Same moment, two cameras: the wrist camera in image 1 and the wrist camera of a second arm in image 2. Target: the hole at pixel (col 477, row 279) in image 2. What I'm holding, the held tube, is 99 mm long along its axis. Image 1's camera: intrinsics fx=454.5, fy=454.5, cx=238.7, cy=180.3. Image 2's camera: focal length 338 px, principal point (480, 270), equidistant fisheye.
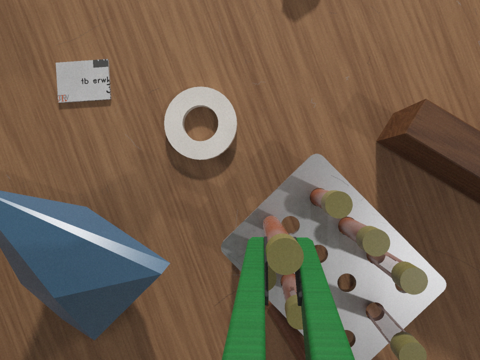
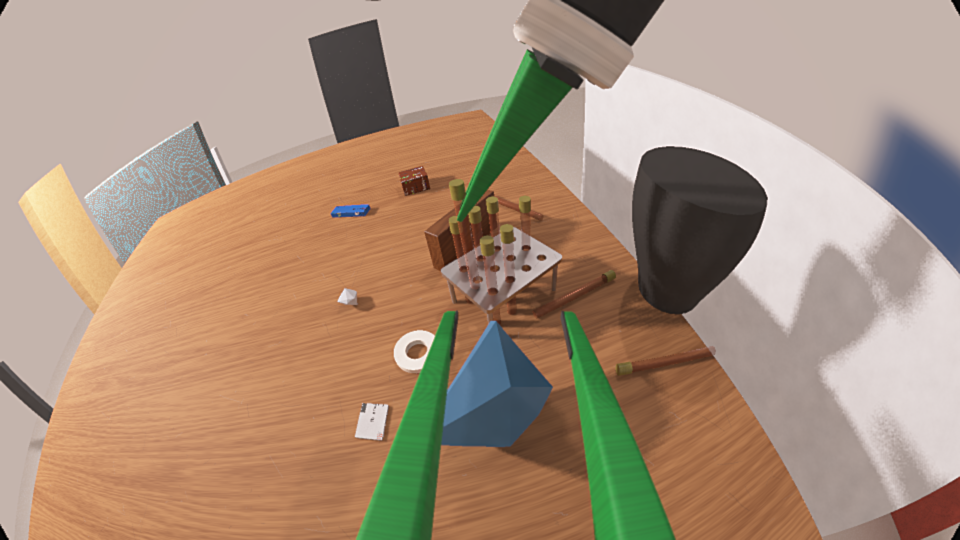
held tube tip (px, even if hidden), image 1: (271, 224)
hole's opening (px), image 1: (290, 225)
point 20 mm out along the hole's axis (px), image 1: (293, 230)
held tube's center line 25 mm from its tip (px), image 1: (273, 229)
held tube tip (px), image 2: (475, 286)
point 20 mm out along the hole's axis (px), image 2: (475, 262)
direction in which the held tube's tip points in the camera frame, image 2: [0.13, 0.73, 0.67]
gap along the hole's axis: 1.7 mm
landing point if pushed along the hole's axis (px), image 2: (476, 287)
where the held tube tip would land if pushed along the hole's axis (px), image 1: (271, 223)

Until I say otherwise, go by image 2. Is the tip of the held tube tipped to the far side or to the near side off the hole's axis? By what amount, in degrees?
near side, 1 deg

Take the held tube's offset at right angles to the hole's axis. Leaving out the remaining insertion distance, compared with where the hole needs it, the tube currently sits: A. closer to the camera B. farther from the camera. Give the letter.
A

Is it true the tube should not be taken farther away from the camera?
No

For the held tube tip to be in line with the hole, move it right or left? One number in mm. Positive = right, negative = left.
2.6

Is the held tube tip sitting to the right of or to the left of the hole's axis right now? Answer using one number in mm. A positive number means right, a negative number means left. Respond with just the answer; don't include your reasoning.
-2.6

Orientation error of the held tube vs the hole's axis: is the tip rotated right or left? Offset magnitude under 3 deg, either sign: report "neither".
neither
